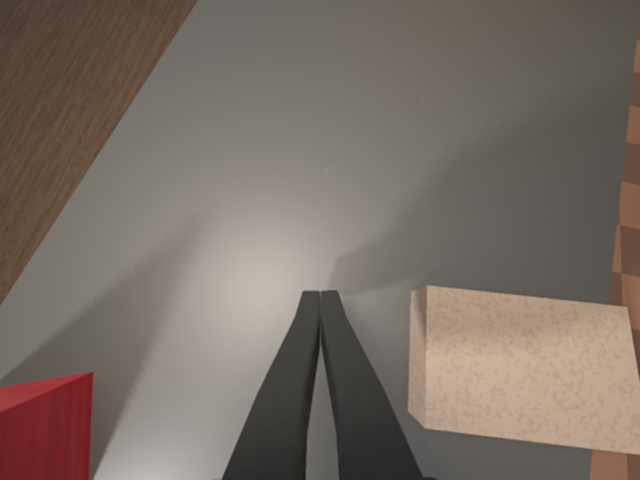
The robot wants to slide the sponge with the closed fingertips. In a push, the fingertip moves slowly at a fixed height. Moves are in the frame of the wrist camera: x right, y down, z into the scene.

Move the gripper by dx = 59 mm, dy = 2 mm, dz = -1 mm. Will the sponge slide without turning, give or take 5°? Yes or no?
No
